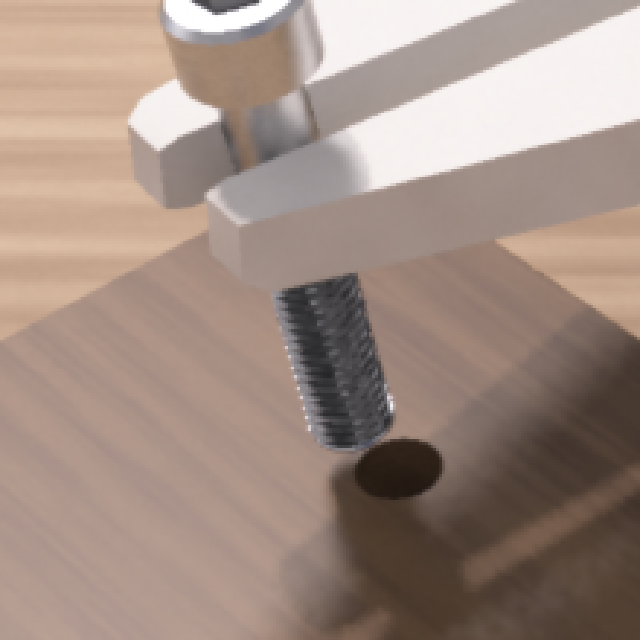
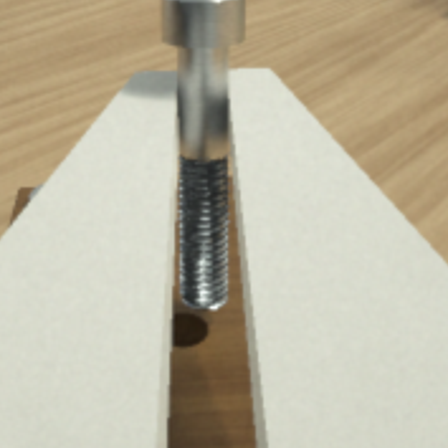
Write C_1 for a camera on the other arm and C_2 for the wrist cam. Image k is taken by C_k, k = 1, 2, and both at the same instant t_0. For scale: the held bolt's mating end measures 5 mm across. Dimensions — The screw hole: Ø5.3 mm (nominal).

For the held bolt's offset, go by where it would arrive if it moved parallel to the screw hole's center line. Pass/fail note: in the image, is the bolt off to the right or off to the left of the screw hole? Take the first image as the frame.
Off to the left

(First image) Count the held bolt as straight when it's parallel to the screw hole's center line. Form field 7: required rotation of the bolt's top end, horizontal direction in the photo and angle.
Right, 5°

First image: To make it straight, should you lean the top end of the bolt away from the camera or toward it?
away

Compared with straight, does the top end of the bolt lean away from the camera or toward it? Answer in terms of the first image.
toward

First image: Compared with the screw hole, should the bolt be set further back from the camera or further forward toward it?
Further forward
